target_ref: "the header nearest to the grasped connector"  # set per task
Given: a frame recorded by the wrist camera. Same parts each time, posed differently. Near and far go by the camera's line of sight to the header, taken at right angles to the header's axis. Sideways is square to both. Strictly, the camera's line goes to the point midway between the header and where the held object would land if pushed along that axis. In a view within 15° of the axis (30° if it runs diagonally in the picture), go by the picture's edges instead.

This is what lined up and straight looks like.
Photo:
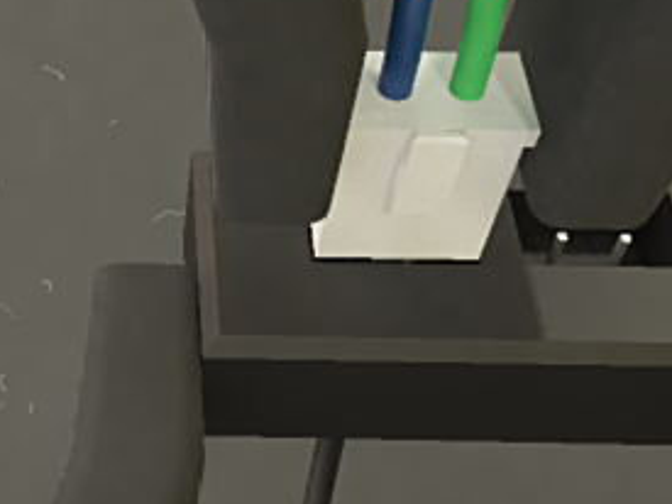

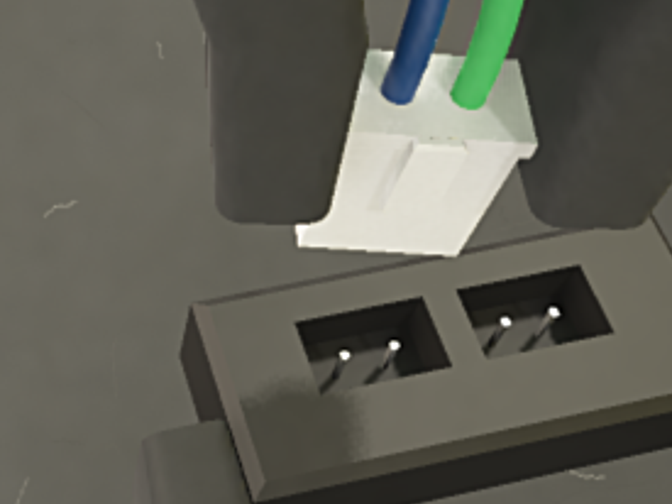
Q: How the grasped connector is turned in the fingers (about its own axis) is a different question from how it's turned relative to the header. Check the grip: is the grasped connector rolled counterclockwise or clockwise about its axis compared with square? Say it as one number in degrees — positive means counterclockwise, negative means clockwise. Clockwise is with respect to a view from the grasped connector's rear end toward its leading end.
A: 0
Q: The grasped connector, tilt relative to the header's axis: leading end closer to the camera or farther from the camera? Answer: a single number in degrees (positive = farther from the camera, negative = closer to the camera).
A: -3
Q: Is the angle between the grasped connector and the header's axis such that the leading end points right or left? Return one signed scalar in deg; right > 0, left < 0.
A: -2
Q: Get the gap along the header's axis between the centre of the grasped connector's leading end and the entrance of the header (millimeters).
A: 27

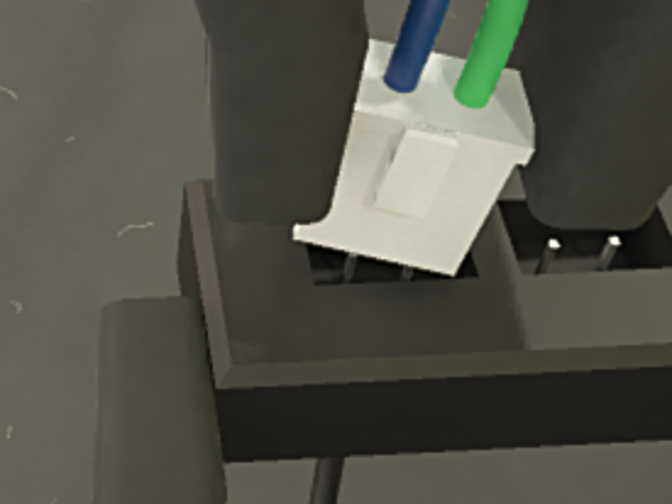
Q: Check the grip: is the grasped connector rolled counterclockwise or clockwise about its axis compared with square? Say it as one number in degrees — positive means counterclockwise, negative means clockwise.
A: -11
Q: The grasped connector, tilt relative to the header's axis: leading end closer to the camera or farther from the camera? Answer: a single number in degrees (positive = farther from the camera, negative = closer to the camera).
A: -2
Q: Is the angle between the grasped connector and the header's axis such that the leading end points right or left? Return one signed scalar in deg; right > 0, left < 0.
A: -5
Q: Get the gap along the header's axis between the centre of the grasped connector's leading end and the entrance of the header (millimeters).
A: 3

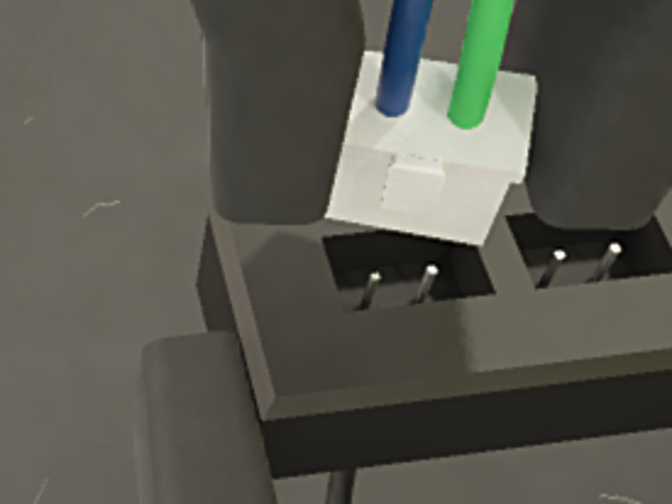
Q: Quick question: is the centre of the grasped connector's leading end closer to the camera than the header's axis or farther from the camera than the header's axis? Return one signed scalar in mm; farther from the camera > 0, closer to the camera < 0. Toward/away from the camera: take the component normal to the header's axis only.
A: 1
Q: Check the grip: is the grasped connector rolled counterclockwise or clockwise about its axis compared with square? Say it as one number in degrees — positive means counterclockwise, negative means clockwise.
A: -13
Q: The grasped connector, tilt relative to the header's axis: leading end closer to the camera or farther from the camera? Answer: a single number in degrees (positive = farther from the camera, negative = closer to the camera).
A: 16
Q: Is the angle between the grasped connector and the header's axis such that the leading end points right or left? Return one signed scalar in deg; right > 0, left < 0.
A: 2
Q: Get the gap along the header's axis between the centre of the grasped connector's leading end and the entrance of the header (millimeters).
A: 10

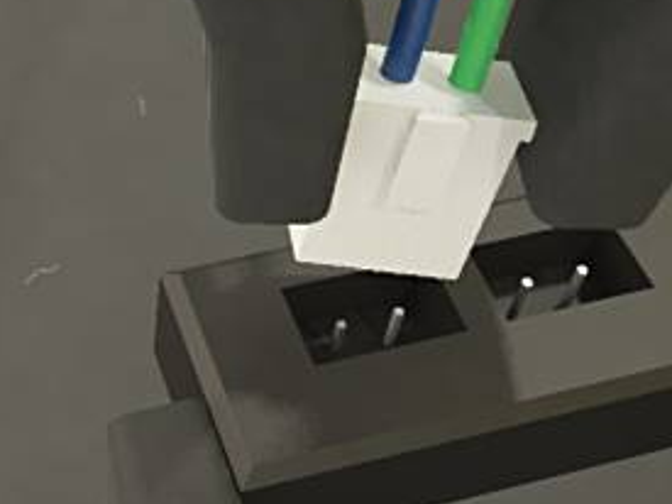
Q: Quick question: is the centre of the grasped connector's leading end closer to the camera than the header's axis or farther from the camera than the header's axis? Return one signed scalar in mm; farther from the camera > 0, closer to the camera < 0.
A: 2
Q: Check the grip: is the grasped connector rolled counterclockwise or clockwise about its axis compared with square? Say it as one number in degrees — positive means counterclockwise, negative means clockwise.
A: 1
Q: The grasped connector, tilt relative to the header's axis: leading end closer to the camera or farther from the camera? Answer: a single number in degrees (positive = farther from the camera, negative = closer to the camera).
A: -14
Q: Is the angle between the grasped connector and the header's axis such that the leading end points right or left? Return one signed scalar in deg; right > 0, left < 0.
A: -4
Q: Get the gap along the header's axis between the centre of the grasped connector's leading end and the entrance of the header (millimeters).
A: 7

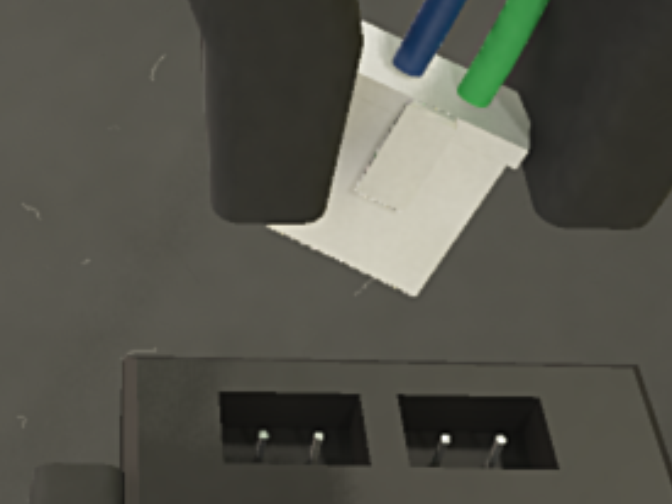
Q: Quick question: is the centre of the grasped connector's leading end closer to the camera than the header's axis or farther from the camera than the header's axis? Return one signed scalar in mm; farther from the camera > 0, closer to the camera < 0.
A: 3
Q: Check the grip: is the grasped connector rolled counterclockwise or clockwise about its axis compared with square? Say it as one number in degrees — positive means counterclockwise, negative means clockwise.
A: -18
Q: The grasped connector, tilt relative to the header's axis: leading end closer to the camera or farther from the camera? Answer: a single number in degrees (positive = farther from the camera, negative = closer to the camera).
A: -12
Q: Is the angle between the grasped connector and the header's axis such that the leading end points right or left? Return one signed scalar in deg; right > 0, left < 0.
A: -15
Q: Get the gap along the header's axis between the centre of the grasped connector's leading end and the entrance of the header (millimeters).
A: 29

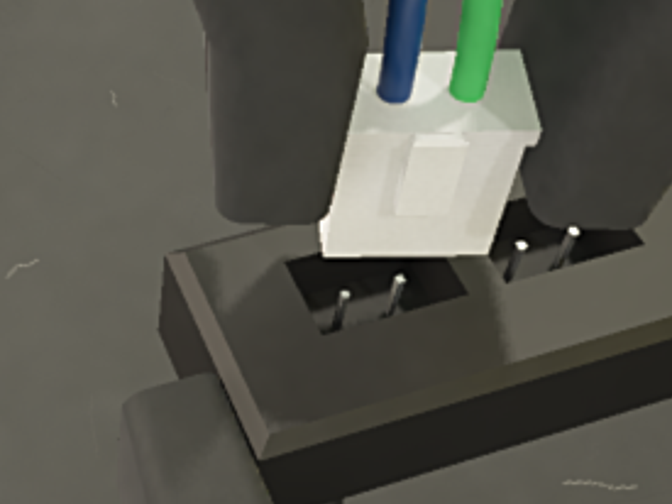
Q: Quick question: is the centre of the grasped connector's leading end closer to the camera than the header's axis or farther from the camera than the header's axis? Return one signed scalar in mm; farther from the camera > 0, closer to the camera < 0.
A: 2
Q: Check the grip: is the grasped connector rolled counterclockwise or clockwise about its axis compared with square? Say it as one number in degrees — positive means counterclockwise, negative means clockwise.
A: 0
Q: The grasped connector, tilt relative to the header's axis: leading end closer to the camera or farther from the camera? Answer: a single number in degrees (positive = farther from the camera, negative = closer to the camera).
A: 3
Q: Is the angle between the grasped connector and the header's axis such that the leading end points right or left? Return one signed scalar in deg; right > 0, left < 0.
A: 2
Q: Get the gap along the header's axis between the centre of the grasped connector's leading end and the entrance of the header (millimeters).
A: 7

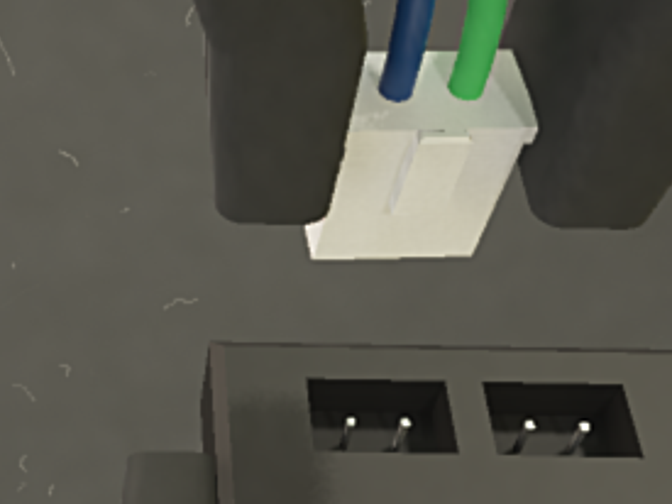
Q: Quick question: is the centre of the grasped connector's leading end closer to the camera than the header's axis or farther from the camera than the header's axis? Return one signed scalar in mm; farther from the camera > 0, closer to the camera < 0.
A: 2
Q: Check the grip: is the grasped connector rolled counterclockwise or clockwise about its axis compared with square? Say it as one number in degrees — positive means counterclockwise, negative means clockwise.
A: 5
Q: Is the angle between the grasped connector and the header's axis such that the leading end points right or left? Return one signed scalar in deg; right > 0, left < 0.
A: -2
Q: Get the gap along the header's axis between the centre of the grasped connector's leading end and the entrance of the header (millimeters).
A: 29
